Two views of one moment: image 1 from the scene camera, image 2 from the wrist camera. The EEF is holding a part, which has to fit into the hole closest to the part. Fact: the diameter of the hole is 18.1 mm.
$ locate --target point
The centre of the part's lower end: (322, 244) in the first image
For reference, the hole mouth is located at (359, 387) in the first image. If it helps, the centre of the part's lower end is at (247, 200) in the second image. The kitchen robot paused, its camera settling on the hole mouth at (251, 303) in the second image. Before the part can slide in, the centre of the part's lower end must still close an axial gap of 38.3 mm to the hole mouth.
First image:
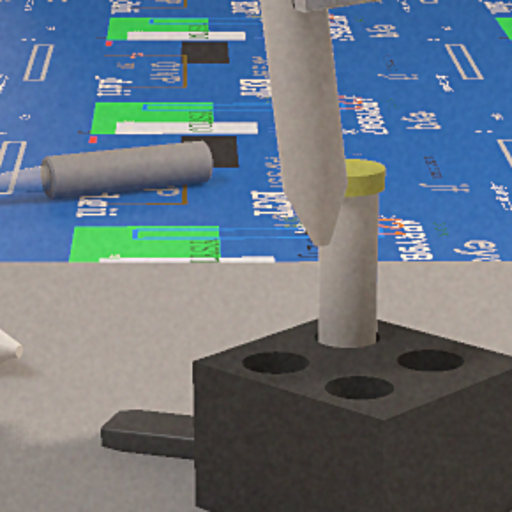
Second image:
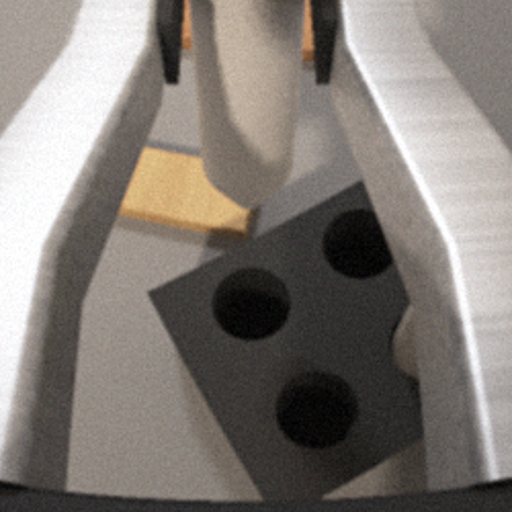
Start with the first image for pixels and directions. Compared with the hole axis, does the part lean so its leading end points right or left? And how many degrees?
7° right

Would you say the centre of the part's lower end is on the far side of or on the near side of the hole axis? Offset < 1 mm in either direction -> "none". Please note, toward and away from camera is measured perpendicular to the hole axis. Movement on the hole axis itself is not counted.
near side

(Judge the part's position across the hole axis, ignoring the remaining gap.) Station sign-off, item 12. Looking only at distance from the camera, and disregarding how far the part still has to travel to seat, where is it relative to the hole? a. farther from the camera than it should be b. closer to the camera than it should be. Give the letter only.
b
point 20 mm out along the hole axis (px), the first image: (360, 312)
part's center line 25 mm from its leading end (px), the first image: (310, 144)
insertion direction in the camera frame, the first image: [-0.01, 0.90, 0.44]
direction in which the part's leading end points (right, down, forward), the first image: [0.11, 0.90, 0.43]
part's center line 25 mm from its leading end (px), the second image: (247, 127)
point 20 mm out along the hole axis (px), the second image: (246, 278)
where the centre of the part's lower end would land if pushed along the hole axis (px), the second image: (256, 263)
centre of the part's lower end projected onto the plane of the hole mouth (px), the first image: (321, 390)

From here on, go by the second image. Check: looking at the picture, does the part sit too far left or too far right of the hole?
Too far right

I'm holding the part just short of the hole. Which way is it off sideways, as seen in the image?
Right.
